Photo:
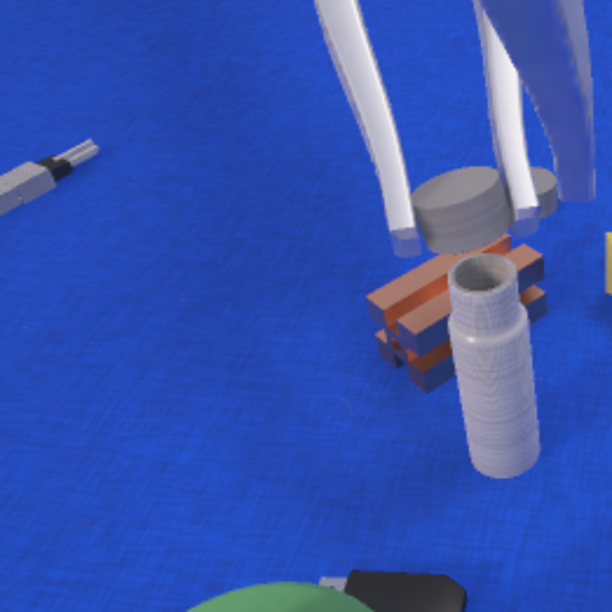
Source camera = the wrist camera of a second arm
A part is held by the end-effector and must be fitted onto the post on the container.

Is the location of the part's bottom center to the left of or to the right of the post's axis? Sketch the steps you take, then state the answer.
Bottom at [469, 232], post at [481, 272]
Gap along the axis ≈ 18.2 mm
Pushed straight on, it lands at [476, 283]
Its miss has a component of 6.4 px to the left
Scale that way ≈ 3.51 px/mm
Offset = 6.4 / 3.51 = 1.8 mm
Answer: Left
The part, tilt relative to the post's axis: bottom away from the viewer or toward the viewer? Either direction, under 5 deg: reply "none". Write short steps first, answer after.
If it were straight, the part would be seen about 54° from end-on
It's seen about 66° from end-on
Its rear end leans 66 - 54 = 12° away from the viewer, so its bottom points toward the viewer
Answer: Toward
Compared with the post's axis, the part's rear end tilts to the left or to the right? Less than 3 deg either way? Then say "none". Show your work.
Bottom at [469, 232]
10 mm back along its center line: [458, 199]
If it were straight, that would be at [465, 201]
The difference has a component of 6.7 px to the left
At about 3.8 px/mm, that's 6.7 / 3.8 = 1.8 mm
Its rear end leans asin(1.8 / 10) = 10° that way, so its bottom points to the right
Answer: Left
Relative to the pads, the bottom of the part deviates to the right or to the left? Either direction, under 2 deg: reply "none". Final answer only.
Right
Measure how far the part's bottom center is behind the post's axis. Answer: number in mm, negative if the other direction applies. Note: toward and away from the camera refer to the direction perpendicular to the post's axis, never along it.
-4.5
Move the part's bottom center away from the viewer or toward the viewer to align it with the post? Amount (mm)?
4.5 mm away
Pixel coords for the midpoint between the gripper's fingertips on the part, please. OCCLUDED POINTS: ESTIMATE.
[468, 237]
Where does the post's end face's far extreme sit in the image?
[479, 252]
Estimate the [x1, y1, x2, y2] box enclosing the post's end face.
[447, 251, 516, 295]
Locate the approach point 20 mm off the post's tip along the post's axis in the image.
[474, 216]
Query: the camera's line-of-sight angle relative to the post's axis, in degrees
51
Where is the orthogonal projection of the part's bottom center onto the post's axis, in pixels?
[475, 221]
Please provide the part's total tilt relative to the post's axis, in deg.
16
